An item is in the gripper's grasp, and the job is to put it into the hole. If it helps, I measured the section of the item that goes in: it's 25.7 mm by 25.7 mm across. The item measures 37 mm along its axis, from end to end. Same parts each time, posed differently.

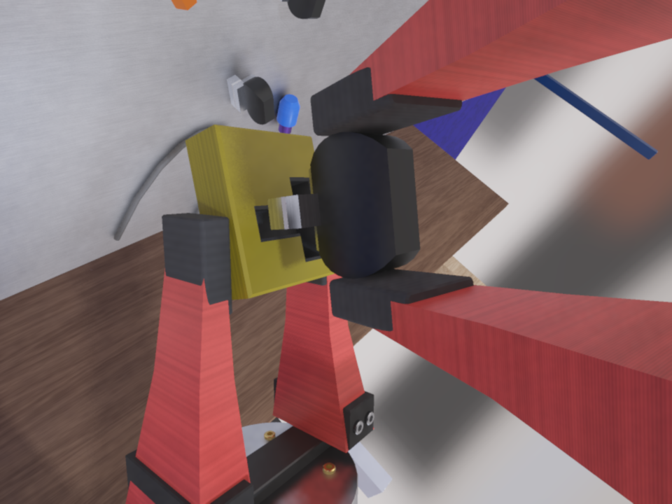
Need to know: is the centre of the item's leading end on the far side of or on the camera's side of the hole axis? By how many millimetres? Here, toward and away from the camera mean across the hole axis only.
Camera's side, 3.7 mm
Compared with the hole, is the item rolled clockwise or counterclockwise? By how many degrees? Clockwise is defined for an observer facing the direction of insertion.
0.0°
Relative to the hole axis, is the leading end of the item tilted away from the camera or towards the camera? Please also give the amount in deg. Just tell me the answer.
Away, 7.9°
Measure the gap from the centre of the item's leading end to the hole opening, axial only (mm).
9.3 mm

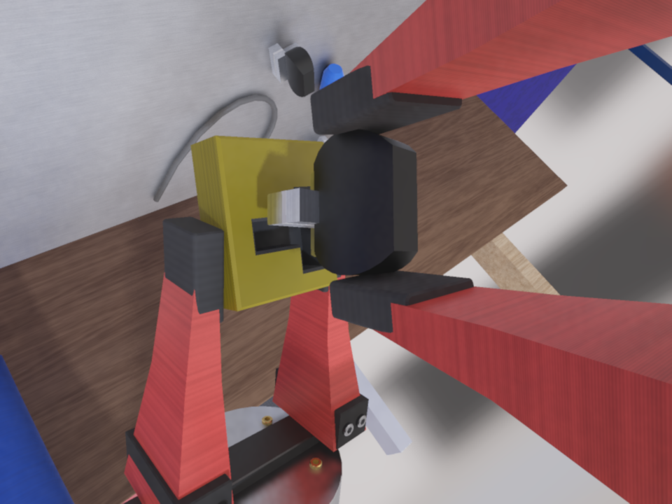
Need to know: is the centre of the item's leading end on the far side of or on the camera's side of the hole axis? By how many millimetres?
Camera's side, 2.4 mm
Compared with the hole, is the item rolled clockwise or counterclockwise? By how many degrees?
Clockwise, 8.7°
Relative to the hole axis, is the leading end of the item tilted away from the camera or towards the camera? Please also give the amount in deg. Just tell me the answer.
Towards, 2.3°
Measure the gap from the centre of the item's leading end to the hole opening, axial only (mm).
8.4 mm

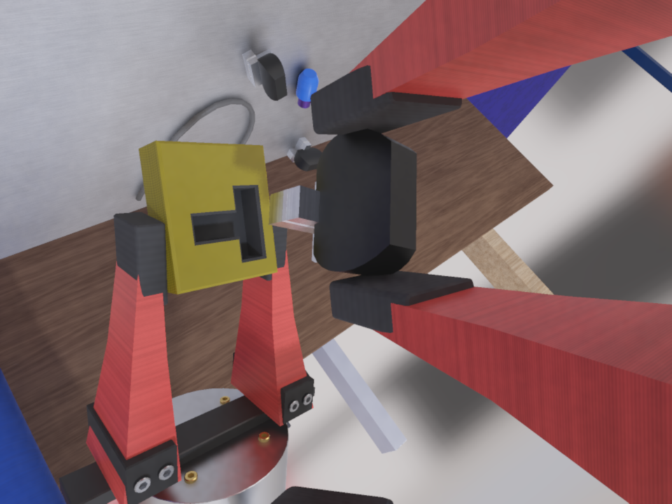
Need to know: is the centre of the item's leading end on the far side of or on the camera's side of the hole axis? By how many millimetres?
Far side, 3.1 mm
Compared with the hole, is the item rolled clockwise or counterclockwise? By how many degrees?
Clockwise, 15.5°
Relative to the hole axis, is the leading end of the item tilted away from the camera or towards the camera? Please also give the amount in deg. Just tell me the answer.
0.0°
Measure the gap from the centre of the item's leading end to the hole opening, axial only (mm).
37.0 mm
